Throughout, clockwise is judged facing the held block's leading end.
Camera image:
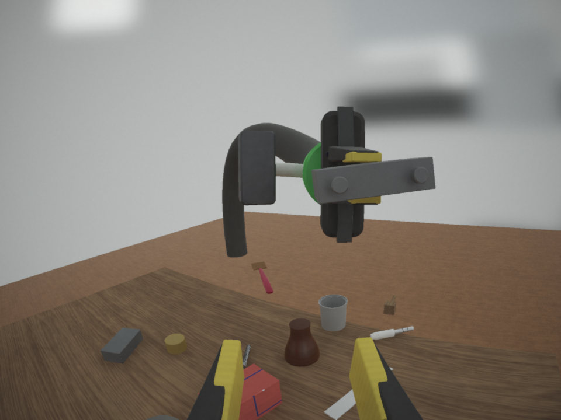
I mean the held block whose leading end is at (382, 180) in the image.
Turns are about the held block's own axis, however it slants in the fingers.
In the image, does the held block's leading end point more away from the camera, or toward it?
Toward
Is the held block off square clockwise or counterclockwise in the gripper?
Counterclockwise
